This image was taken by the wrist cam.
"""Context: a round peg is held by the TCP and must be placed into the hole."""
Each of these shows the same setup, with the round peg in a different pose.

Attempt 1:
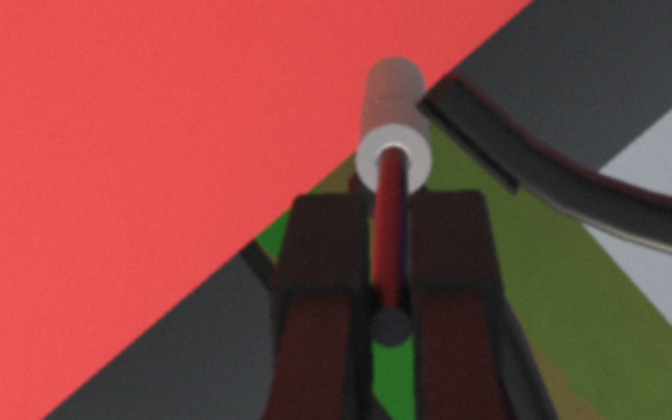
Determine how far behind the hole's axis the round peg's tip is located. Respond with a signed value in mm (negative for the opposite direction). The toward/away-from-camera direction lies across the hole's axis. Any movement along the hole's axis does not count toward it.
-1.7
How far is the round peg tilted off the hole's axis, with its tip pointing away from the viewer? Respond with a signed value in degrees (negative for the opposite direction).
0.0
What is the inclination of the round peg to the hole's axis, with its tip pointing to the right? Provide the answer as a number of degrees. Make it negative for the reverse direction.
0.0
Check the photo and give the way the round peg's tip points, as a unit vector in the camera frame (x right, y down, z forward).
[0.00, -0.30, 0.95]

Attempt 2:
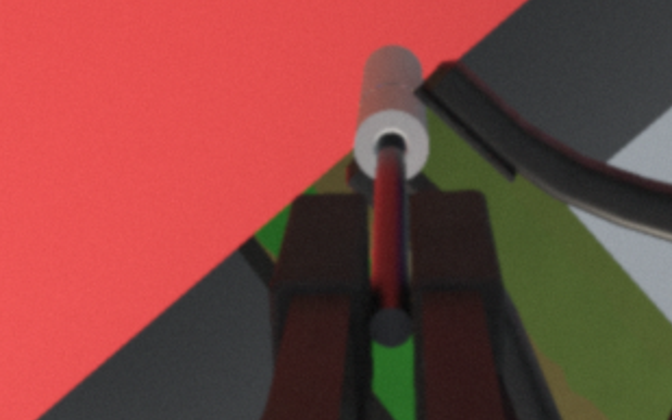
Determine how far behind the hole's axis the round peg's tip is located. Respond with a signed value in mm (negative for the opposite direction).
+0.1
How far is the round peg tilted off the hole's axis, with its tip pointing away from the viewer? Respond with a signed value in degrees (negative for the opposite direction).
0.0
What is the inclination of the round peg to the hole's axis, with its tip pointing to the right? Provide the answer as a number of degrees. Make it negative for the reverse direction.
-0.4
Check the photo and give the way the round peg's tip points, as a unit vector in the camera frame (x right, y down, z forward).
[0.00, -0.30, 0.95]

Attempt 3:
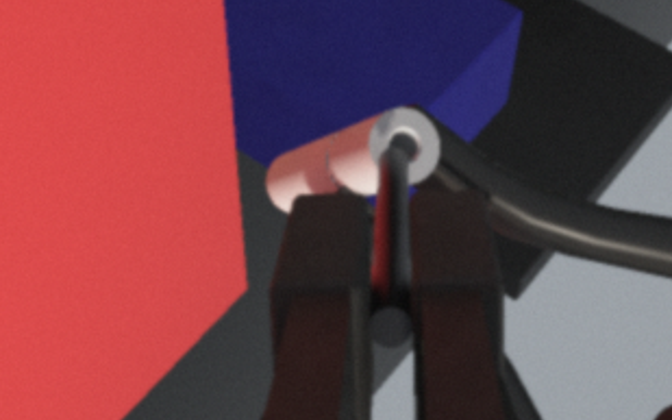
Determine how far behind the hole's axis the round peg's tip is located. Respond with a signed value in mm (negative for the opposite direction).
-3.6
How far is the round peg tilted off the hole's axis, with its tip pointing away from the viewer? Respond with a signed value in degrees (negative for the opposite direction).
+28.7
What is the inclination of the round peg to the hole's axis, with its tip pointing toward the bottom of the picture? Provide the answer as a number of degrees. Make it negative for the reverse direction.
-14.7
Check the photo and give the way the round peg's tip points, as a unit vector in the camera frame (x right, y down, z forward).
[0.00, -0.30, 0.95]

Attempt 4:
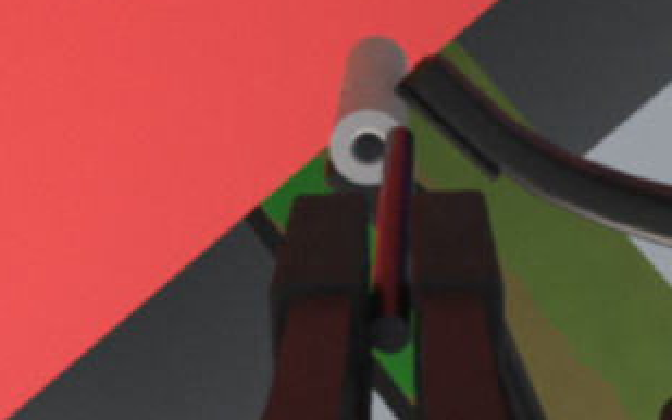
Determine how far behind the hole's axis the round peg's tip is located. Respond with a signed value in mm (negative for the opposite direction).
-1.9
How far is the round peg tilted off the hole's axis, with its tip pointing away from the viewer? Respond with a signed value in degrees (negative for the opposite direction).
-2.3
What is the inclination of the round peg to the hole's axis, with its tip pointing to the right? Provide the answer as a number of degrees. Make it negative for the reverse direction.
+0.4
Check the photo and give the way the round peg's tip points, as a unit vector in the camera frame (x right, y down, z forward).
[0.02, -0.37, 0.93]

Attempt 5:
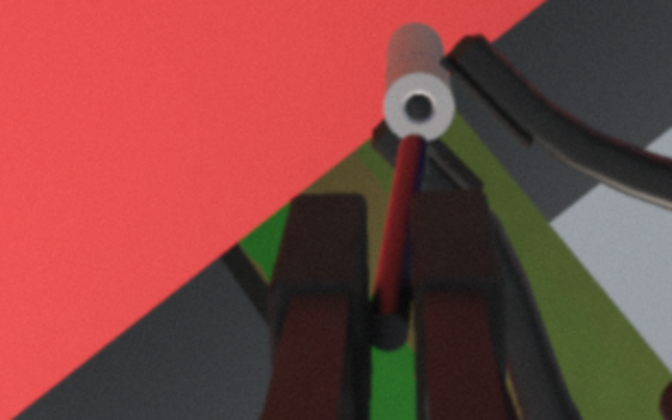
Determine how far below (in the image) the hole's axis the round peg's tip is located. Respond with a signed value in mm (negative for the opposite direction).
+1.0
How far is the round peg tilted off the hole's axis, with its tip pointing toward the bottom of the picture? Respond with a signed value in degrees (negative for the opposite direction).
-3.3
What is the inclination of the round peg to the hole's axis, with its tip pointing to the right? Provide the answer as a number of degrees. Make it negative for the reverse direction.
+3.2
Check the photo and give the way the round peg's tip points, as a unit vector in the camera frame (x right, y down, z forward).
[0.06, -0.34, 0.94]

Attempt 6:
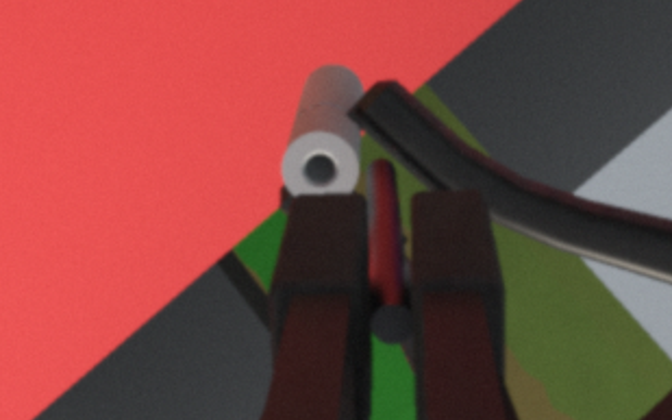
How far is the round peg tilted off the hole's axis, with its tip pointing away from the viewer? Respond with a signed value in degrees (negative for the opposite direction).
+1.4
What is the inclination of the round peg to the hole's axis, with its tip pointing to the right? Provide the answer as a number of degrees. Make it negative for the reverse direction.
-1.1
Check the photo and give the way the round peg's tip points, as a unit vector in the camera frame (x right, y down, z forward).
[-0.03, -0.27, 0.96]

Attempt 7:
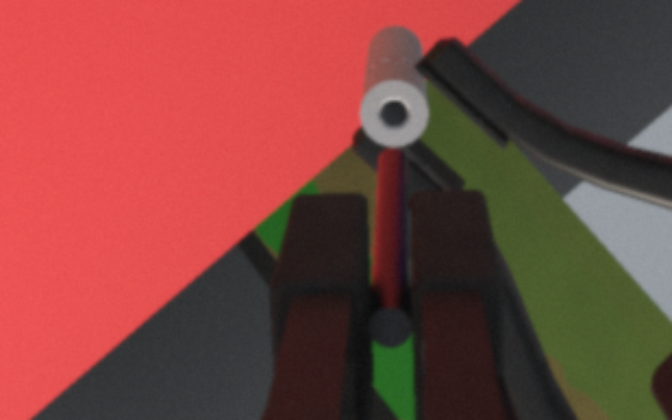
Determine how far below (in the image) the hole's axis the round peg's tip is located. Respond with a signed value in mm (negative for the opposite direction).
0.0
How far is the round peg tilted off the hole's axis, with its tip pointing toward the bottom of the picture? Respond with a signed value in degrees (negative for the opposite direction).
0.0
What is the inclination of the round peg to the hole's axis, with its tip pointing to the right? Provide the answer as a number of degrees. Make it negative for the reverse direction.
0.0
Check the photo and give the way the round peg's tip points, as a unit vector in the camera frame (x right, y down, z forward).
[0.00, -0.30, 0.95]

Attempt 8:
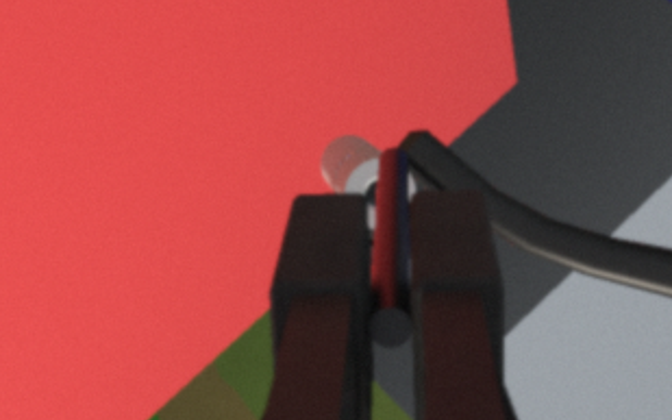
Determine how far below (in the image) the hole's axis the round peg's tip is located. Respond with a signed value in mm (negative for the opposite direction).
-6.7
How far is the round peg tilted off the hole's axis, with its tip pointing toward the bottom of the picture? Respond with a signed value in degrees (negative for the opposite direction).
-10.5
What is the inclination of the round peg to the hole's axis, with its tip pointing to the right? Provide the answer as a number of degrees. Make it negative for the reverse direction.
+7.5
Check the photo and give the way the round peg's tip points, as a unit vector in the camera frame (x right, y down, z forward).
[0.00, -0.30, 0.95]
